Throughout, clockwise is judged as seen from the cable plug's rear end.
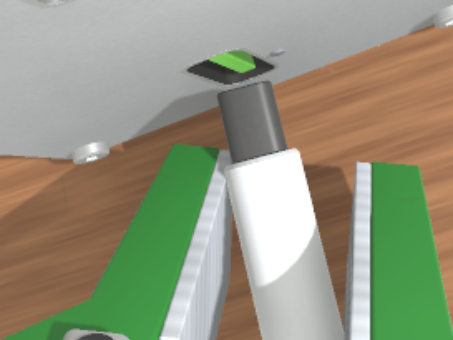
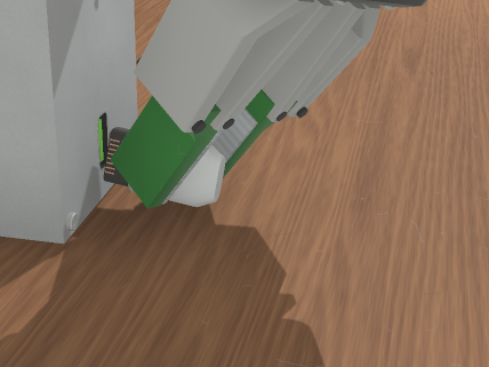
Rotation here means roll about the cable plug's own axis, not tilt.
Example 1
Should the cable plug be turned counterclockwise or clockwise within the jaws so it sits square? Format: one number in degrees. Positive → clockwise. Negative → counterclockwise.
-3
